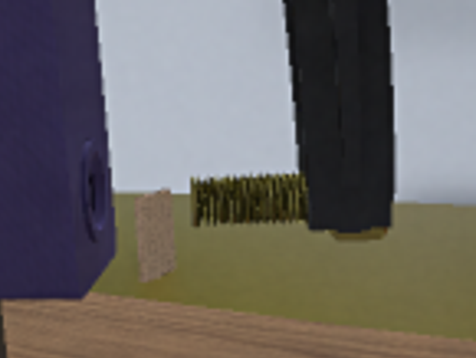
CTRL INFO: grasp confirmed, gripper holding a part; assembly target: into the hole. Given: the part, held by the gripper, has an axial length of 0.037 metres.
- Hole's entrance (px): [98, 190]
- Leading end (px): [191, 201]
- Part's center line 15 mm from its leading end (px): [270, 198]
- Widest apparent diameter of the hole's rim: 59 px
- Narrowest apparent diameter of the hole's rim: 12 px
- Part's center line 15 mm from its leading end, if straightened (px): [271, 198]
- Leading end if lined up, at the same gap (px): [190, 186]
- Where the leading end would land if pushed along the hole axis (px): [98, 206]
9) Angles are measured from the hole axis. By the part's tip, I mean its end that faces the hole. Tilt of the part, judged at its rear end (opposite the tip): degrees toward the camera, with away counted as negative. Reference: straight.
-7°
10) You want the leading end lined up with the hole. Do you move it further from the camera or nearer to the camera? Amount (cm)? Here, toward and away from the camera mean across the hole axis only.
Hard to tell from this view: probably between 0.30 cm nearer and 1.00 cm further. A closer look or another angle would help.
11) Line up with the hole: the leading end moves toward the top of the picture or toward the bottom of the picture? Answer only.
Up
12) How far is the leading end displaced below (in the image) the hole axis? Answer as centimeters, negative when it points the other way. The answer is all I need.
0.30
